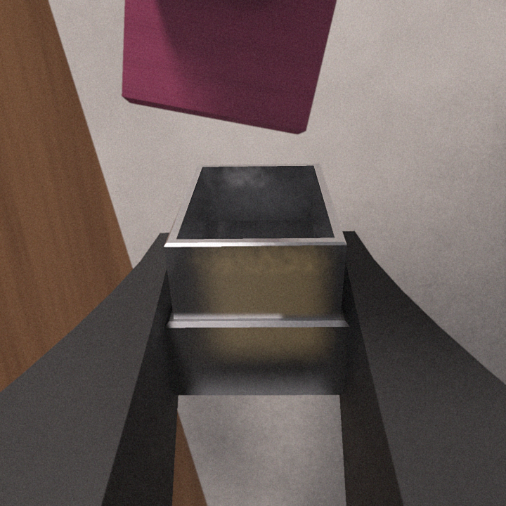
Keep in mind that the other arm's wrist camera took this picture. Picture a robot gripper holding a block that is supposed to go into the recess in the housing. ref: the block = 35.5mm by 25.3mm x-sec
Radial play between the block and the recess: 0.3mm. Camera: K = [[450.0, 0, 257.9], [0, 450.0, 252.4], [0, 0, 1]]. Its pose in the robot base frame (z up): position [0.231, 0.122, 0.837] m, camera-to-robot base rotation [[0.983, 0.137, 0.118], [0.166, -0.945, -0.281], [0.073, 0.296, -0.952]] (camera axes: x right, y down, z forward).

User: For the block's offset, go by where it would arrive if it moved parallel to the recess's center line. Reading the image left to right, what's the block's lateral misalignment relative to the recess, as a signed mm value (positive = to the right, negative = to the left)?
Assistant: -5.3 mm
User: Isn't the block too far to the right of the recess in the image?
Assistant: No
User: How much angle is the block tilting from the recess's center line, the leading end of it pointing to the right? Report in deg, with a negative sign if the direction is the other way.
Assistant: -11
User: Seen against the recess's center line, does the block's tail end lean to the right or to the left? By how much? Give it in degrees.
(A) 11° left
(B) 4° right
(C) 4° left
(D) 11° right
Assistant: D
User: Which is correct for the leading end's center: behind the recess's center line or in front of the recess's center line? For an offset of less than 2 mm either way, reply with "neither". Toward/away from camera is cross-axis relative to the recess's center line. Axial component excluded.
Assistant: in front
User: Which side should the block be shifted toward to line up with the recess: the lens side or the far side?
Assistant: the far side
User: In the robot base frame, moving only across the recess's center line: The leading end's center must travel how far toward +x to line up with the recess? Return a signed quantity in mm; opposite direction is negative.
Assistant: 5.2
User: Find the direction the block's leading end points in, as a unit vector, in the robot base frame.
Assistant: [0.00, -0.97, -0.22]
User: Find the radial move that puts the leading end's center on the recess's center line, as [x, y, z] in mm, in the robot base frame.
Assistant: [5.2, 1.6, -2.3]
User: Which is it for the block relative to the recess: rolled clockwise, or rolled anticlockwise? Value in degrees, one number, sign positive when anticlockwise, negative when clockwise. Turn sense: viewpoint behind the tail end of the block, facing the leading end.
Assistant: 0
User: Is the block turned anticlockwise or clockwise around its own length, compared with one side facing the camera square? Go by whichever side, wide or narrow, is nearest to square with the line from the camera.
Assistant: clockwise
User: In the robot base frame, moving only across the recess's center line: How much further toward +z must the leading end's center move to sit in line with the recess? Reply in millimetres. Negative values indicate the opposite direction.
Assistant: -2.3
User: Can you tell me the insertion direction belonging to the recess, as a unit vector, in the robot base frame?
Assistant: [0.19, -0.96, -0.21]
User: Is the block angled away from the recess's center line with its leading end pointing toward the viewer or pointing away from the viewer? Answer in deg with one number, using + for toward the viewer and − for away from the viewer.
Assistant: -1
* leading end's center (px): (224, 96)
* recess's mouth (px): (256, 196)
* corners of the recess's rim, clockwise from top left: (202, 166), (313, 165), (334, 237), (176, 239)
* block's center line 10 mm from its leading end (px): (233, 32)
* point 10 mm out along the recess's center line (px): (255, 146)
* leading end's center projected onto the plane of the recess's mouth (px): (229, 201)
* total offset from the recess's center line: 5.9 mm
